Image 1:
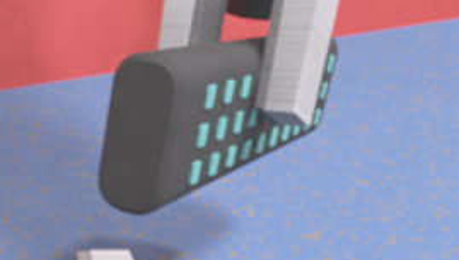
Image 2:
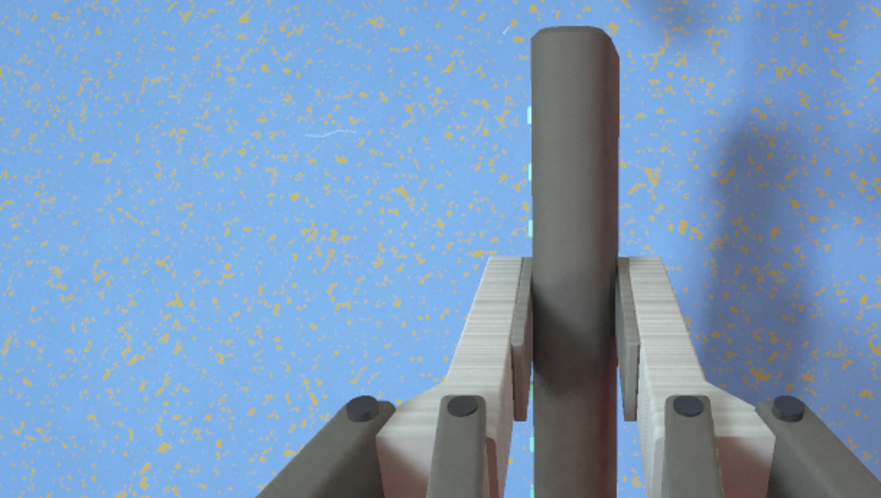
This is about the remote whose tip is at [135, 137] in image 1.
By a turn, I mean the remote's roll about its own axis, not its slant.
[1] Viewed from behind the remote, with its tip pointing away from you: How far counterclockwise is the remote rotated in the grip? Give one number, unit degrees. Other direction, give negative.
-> 8

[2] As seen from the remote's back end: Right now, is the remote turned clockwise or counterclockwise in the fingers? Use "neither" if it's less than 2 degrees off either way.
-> counterclockwise

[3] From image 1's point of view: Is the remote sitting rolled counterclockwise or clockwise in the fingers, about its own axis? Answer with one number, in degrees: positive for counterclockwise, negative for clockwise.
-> -8

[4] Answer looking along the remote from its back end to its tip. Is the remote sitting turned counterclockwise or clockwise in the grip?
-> counterclockwise
